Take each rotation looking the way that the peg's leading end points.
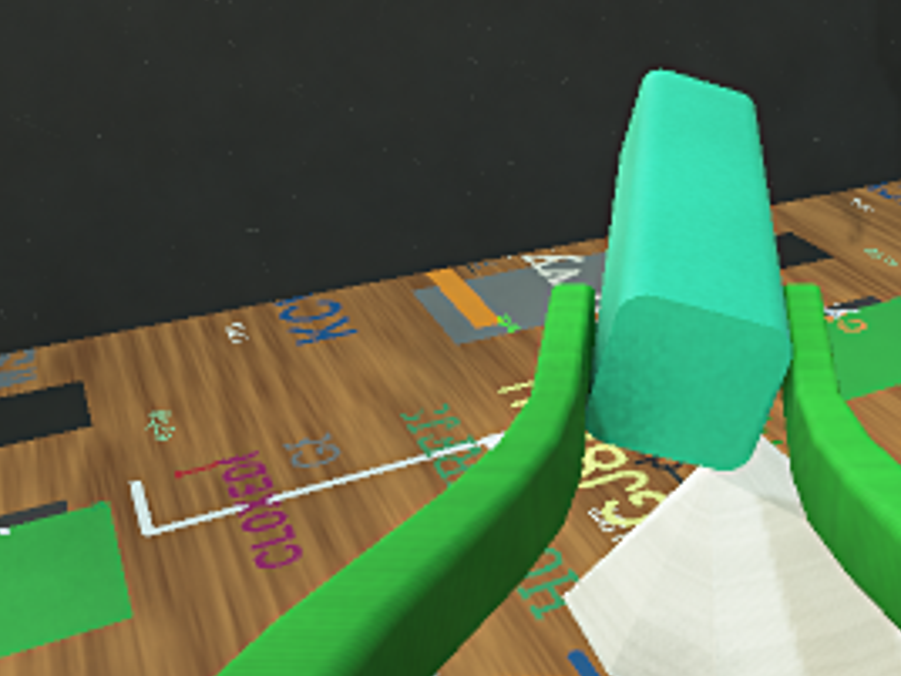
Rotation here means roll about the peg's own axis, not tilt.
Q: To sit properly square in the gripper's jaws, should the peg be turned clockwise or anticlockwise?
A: anticlockwise
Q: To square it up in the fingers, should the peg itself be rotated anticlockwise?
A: yes
